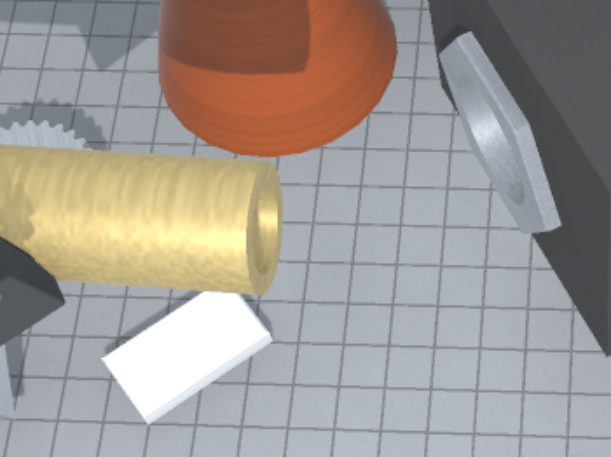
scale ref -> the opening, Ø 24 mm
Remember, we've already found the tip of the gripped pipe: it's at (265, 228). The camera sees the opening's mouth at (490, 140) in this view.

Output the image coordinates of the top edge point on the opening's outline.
(460, 75)
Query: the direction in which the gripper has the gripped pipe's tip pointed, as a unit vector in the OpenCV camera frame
[0.99, 0.07, -0.08]
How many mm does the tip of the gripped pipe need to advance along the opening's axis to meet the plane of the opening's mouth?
40.5 mm
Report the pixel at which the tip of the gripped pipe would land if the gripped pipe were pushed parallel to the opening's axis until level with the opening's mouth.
(488, 123)
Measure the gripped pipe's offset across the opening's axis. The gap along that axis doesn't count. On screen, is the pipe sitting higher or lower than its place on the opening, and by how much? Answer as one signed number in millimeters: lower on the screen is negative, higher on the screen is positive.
+2.7 mm
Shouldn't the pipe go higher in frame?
No
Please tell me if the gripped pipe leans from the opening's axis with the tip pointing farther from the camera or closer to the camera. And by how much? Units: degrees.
Closer, 20°
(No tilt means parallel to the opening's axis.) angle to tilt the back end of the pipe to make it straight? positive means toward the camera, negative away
+20°
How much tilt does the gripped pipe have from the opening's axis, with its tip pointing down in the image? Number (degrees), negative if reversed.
28
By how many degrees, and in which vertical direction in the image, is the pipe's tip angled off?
28° down
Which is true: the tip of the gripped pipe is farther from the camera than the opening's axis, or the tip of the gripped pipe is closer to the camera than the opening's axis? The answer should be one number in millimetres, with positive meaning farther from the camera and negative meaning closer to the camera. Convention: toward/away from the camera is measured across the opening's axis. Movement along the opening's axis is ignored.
-4.5
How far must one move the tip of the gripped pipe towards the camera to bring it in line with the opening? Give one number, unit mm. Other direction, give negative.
-4.5
